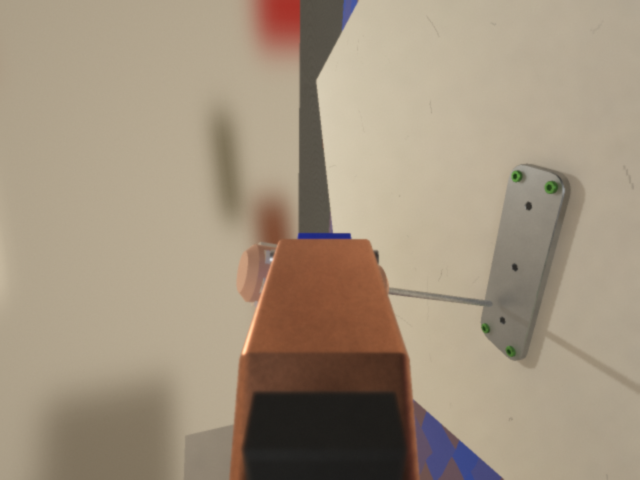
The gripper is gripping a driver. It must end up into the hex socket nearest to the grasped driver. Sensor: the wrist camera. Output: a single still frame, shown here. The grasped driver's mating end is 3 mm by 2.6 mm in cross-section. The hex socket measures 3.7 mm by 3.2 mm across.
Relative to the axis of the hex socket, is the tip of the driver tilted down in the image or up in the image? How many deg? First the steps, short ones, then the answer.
Tip at (490, 303)
50 mm back along its center line: (408, 293)
If it were straight, that would be at (396, 321)
The difference has a component of 23.6 px up in the image
At about 2.31 px/mm, that's 23.6 / 2.31 = 10.2 mm
Its back end leans asin(10.2 / 50) = 12° that way, so its tip points down in the image
Answer: down, 12°
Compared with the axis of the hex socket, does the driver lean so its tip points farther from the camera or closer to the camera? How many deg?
farther, 15°
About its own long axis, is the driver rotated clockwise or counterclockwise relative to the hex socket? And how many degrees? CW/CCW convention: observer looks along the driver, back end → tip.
Hard to tell from this view: somewhere between 11° clockwise and 46° counterclockwise. A closer look or another angle would help.
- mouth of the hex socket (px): (502, 320)
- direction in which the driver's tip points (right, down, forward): [0.90, 0.17, 0.41]
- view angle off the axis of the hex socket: 53°
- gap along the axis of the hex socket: 2.7 mm
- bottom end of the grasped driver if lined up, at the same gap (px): (497, 321)
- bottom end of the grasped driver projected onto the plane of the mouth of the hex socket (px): (495, 303)
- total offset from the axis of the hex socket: 8.7 mm
